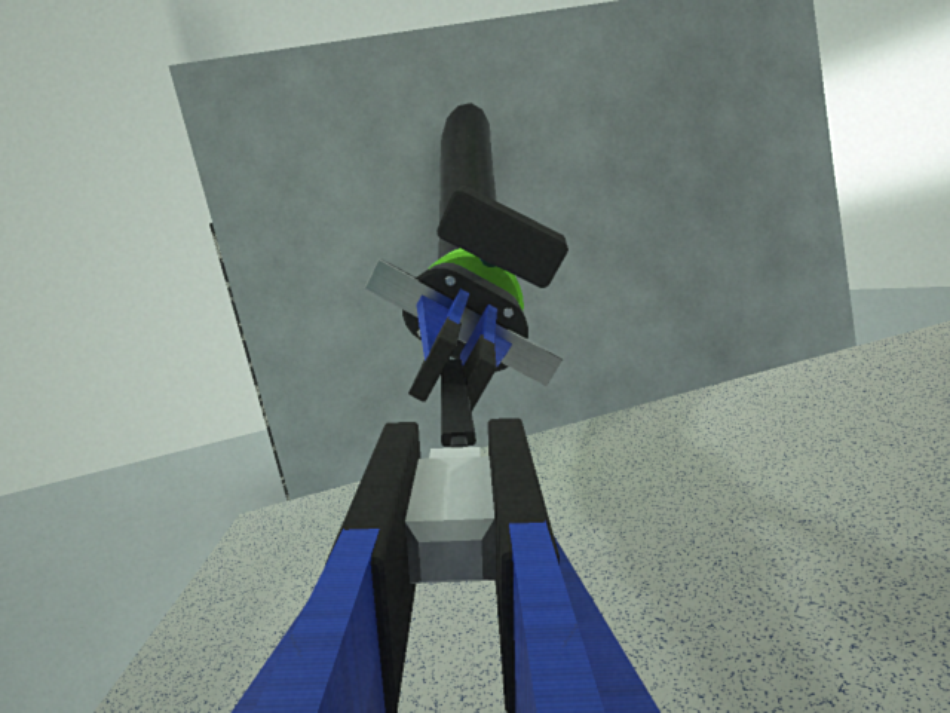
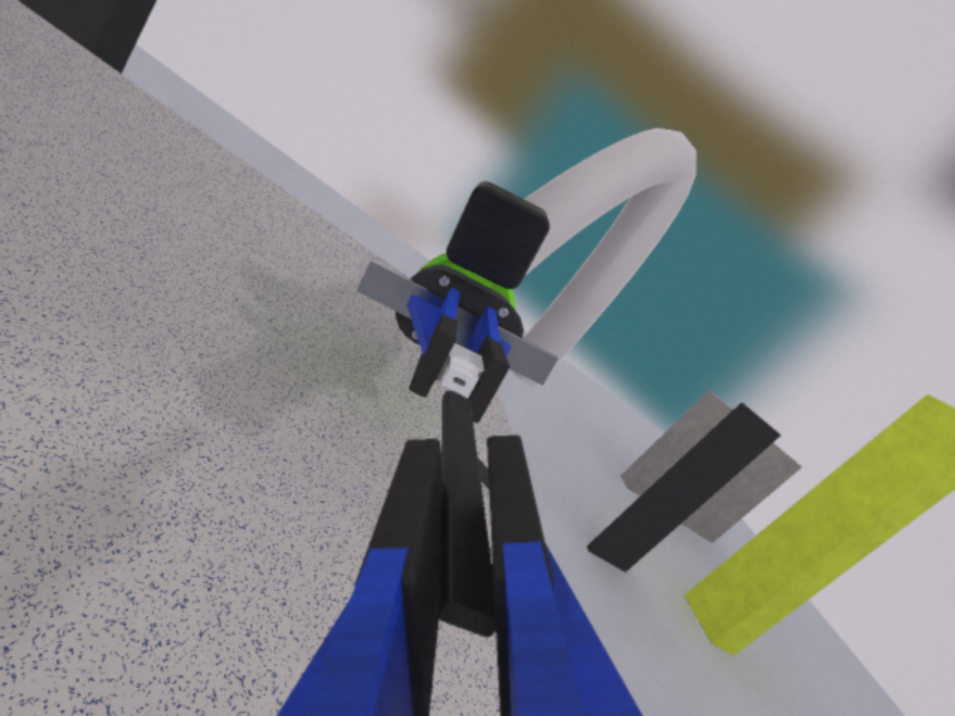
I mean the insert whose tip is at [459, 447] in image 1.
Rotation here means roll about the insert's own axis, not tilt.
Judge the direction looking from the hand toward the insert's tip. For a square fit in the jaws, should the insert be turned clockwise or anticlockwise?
anticlockwise

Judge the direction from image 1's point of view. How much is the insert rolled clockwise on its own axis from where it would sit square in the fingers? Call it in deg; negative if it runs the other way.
-31

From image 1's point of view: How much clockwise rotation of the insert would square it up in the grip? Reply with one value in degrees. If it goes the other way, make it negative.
+31
